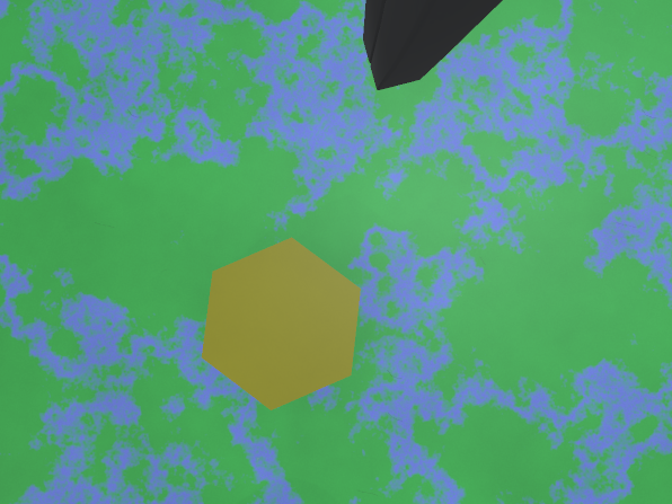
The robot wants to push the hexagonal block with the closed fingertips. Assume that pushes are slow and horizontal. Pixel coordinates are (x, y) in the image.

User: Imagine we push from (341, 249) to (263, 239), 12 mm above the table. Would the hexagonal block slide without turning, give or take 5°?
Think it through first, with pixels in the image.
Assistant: In the image, it goes mostly left.
The center of mass is at (283, 320).
The push's line passes above the center of mass.
Pushing left, above the center of mass, turns it counterclockwise.
Answer: No.
